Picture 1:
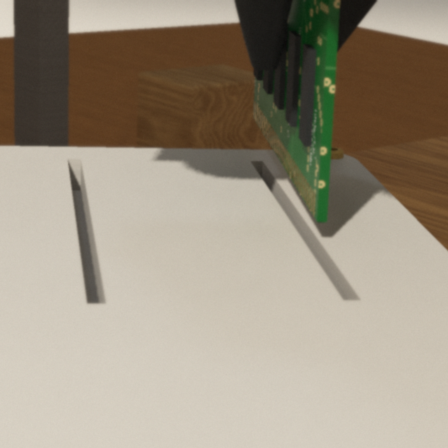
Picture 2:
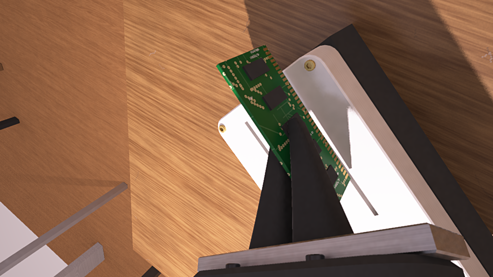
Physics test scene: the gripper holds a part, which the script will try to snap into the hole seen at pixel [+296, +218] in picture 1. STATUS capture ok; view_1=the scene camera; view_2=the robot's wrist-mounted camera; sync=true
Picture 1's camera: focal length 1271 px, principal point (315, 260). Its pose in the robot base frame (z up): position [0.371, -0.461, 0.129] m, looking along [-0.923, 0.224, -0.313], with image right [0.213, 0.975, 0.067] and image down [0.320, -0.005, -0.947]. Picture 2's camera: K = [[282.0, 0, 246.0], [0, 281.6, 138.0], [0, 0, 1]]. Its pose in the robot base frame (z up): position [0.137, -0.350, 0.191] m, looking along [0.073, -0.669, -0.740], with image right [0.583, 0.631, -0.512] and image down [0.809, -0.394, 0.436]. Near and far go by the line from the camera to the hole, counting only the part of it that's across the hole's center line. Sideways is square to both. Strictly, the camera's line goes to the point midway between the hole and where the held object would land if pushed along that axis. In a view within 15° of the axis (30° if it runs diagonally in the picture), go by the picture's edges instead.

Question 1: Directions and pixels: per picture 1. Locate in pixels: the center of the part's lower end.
(284, 162)
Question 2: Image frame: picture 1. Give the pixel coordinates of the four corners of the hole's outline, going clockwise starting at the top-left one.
(250, 162), (263, 162), (359, 298), (342, 298)
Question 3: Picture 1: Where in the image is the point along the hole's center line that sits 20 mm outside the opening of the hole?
(304, 97)
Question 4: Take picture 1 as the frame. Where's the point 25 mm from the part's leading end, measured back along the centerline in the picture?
(291, 22)
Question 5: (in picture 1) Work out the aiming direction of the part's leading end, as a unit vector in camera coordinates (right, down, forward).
[-0.05, 0.95, 0.31]
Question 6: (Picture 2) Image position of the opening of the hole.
(334, 154)
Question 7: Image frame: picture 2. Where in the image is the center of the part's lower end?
(307, 113)
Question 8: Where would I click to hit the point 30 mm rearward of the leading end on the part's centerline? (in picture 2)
(280, 142)
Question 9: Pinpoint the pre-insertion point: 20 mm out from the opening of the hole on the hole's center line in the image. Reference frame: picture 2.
(321, 176)
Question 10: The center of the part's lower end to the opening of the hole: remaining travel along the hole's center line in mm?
3.1 mm
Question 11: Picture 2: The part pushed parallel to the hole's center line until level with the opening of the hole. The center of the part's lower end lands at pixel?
(310, 111)
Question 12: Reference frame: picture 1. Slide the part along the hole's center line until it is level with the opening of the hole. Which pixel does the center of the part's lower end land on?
(283, 179)
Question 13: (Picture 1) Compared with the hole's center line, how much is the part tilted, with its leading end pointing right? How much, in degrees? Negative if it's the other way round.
1
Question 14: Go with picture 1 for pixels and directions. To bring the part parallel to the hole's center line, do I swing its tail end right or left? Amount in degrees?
right, 1°
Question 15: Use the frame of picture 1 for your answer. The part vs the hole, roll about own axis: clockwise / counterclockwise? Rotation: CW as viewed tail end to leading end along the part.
clockwise
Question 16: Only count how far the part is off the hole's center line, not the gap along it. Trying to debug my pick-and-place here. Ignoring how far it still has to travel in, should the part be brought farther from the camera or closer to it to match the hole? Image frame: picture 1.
Closer
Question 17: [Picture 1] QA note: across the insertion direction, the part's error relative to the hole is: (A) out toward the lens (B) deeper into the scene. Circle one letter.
B
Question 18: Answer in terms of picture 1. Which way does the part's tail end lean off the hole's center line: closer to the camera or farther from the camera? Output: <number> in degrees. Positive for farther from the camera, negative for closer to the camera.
0
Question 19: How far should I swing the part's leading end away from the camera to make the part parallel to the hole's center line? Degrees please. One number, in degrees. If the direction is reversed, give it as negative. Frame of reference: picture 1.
0
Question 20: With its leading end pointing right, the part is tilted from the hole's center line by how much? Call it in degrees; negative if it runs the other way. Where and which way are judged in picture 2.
1
